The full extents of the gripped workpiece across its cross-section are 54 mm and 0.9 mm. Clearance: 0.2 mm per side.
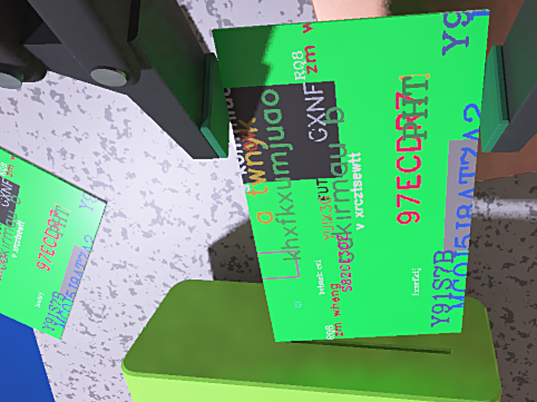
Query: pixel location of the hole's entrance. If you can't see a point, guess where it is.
x=363, y=345

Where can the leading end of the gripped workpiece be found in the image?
x=367, y=336

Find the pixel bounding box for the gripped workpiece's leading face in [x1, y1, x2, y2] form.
[280, 330, 456, 342]

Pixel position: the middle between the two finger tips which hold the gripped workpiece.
x=354, y=120

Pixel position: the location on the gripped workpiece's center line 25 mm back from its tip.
x=363, y=268

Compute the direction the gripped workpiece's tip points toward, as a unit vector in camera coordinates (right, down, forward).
[0.07, 0.83, 0.56]

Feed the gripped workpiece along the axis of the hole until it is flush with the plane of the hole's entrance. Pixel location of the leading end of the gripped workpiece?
x=367, y=360

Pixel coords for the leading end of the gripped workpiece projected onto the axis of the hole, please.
x=363, y=321

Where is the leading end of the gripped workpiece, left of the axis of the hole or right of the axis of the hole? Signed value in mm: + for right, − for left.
1.4

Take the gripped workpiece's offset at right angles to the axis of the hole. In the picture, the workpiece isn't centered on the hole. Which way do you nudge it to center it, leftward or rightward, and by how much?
Leftward, 1.4 mm

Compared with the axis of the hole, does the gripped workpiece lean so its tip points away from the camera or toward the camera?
Away

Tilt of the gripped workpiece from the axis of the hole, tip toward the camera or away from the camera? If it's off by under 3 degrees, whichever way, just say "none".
none

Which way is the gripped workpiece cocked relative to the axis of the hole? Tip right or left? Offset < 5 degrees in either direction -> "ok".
ok

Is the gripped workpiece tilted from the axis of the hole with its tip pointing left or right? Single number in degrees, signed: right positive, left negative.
3

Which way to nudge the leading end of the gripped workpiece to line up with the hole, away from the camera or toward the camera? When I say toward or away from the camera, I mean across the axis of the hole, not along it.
Away

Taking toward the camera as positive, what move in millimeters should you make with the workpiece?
-6.5 mm

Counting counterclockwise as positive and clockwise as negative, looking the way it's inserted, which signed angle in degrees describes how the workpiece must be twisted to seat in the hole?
-7°

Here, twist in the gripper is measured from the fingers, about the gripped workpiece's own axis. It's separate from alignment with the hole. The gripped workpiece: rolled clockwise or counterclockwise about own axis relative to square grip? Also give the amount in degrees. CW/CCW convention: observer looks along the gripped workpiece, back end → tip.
1 degree counterclockwise
